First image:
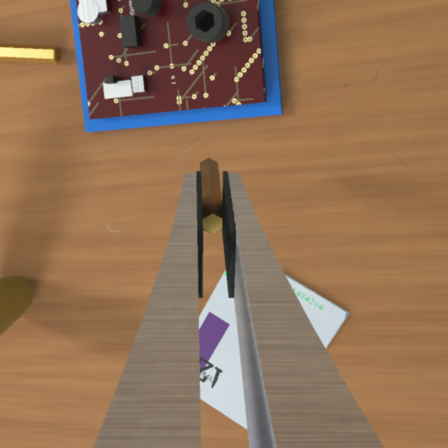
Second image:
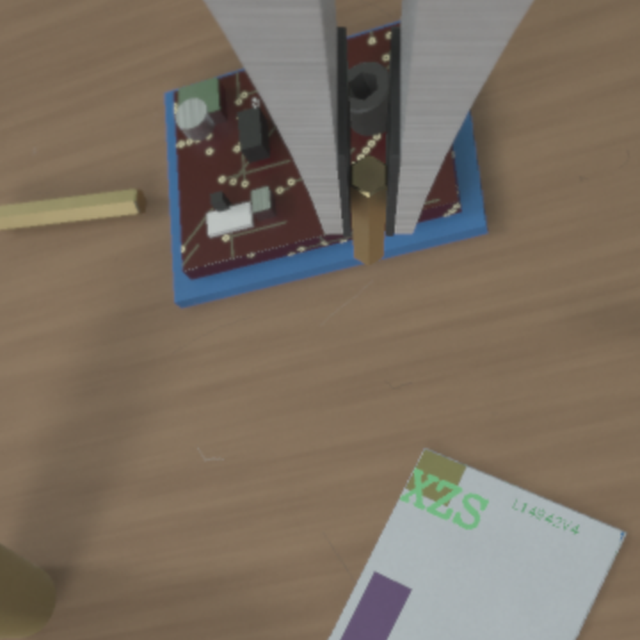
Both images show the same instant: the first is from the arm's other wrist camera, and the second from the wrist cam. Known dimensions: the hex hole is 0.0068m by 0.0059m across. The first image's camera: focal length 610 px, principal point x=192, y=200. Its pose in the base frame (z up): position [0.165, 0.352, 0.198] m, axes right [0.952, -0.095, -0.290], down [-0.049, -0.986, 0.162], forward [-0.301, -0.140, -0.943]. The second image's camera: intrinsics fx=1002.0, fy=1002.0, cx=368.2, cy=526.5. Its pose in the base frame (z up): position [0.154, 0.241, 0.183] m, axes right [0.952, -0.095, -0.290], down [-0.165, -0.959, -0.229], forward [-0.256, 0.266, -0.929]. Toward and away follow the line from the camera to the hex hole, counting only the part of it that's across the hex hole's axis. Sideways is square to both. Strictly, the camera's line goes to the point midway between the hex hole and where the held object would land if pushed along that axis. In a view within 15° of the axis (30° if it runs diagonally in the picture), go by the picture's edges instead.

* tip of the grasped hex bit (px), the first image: x=208, y=167
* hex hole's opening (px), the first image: x=204, y=20
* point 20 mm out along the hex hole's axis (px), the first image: x=184, y=12
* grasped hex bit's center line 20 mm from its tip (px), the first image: x=210, y=193
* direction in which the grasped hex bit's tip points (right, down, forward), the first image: [0.00, -0.40, 0.92]
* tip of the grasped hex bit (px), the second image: x=368, y=249
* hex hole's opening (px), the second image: x=363, y=86
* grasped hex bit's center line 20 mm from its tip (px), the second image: x=368, y=215
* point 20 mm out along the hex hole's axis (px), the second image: x=330, y=16
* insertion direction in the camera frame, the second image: [0.29, 0.23, 0.93]
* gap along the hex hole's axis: 10.5 mm
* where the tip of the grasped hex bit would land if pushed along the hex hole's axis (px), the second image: x=384, y=276
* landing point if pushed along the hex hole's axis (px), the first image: x=217, y=163
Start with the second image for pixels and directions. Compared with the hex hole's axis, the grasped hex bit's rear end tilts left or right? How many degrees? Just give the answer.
9° right
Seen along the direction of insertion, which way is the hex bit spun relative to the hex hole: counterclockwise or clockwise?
It's spun clockwise.
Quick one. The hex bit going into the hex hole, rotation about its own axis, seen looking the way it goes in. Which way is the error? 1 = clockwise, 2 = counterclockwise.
1
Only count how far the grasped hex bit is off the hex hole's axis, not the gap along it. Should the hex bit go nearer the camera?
No
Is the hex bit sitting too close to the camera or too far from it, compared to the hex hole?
Too close
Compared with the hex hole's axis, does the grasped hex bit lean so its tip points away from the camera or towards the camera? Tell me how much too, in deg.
20° away
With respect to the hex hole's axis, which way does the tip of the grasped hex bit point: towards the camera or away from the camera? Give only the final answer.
away
